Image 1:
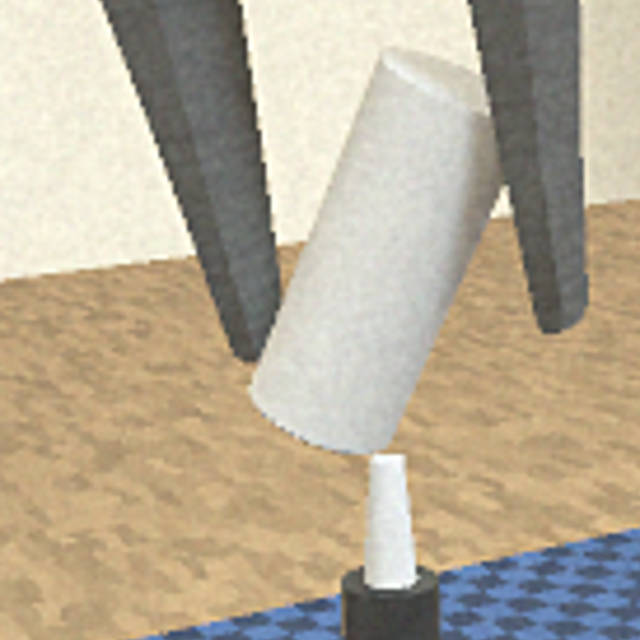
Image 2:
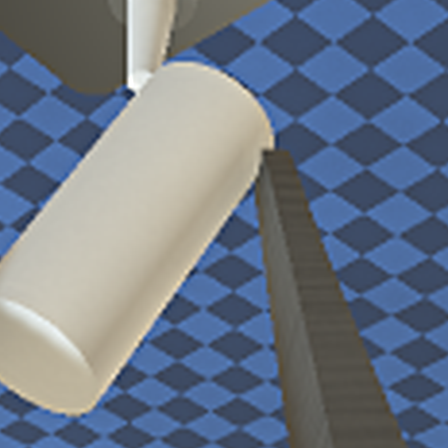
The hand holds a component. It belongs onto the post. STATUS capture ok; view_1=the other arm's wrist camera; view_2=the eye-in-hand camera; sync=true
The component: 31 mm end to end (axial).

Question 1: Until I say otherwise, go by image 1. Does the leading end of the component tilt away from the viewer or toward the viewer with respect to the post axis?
Away
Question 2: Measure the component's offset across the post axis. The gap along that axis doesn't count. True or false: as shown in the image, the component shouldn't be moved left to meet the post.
True
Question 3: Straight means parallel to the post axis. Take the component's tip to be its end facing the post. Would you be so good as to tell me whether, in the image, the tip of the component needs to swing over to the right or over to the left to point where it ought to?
It needs to swing 22.9° over to the right.
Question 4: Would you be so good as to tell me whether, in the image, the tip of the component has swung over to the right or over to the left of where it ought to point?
It has swung 22.9° over to the left.
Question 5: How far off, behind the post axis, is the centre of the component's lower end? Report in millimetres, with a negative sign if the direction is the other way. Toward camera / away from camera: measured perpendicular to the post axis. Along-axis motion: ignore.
3
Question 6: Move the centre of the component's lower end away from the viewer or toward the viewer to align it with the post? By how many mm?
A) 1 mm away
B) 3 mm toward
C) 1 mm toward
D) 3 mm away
B
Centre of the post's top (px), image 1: (386, 458)
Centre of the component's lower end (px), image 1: (320, 415)
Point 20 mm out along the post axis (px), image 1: (379, 223)
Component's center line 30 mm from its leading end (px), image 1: (454, 90)
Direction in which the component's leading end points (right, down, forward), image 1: [-0.35, 0.79, 0.50]
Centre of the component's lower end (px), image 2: (210, 117)
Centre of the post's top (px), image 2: (142, 82)
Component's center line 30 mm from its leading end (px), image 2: (31, 352)
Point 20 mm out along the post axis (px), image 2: (122, 250)
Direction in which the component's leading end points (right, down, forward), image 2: [0.55, -0.62, 0.56]
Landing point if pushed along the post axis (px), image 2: (211, 92)
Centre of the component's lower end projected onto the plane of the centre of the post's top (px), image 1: (321, 450)
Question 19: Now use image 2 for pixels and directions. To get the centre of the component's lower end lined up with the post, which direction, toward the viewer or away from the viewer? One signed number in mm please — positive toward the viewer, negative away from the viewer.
0
